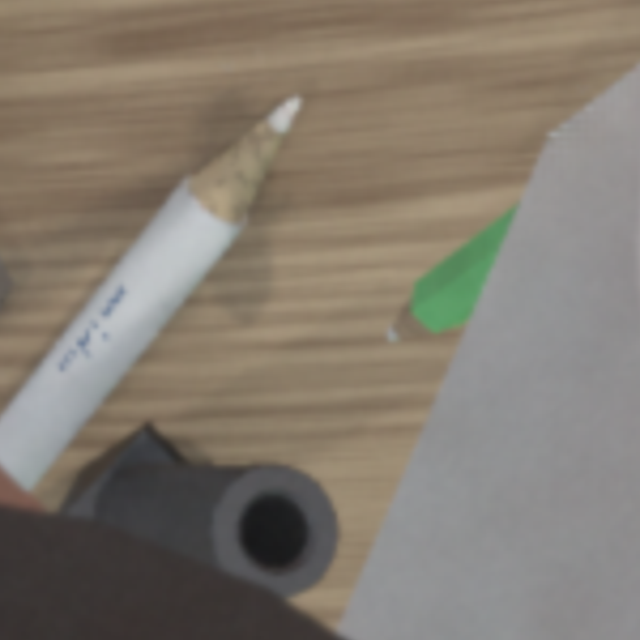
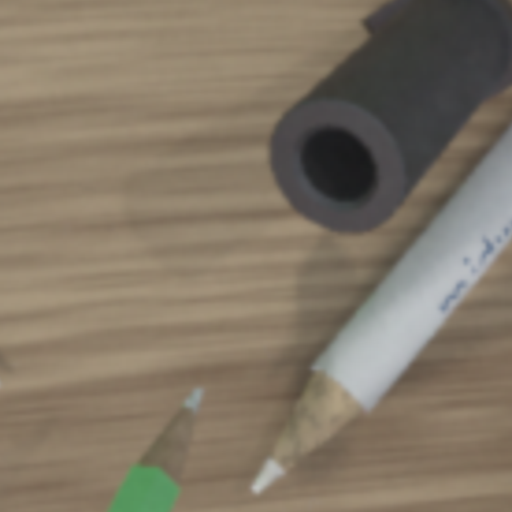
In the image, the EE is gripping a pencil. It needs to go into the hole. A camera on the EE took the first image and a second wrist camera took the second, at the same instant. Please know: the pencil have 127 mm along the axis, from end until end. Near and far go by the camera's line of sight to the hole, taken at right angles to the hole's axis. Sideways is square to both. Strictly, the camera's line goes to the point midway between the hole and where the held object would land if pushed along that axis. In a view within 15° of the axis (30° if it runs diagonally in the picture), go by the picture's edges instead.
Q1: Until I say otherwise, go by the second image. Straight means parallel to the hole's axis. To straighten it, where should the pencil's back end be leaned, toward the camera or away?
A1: It should be leaned toward the camera.

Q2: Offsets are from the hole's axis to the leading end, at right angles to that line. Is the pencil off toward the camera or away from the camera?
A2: away from the camera

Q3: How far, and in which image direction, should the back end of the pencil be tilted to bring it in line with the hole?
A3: 11° to the left
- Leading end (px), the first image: (389, 336)
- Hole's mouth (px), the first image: (277, 531)
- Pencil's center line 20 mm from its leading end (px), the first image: (437, 303)
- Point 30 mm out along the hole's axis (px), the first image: (365, 538)
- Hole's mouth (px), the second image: (335, 168)
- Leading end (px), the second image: (199, 389)
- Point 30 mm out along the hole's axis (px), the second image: (251, 256)
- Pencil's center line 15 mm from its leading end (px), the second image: (164, 460)
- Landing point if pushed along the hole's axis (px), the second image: (264, 314)
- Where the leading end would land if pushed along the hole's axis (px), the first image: (319, 348)

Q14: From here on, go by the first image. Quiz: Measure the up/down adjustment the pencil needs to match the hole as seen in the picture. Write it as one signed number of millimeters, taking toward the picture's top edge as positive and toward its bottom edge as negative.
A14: -29.2 mm
